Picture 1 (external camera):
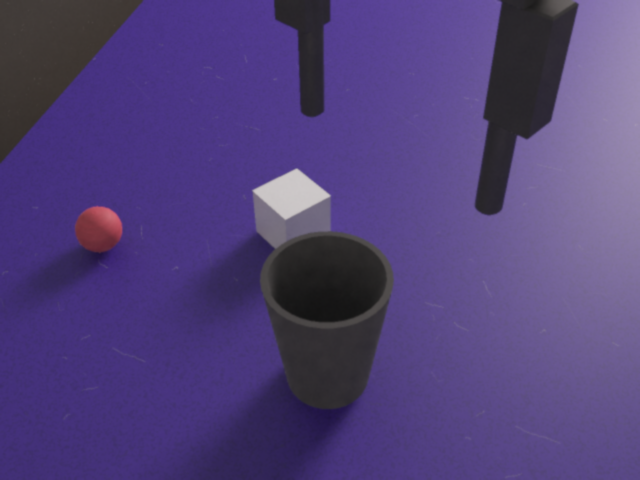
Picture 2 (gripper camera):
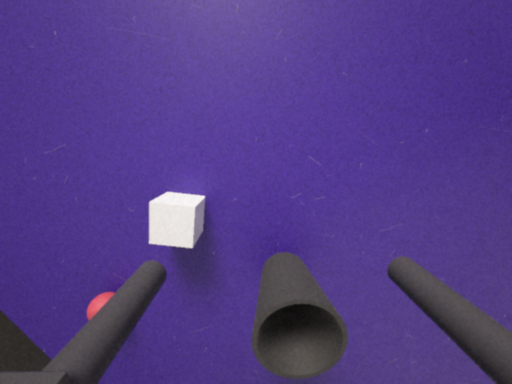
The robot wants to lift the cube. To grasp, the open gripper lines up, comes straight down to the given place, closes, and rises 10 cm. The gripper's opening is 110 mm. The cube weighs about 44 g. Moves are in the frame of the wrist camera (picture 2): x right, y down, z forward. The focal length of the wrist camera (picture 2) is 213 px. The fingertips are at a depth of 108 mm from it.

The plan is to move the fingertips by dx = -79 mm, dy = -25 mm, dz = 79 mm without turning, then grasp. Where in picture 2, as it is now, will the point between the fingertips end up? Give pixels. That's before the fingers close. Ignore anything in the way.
(177, 208)

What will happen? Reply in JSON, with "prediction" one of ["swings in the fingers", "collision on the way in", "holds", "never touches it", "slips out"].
{"prediction": "holds"}
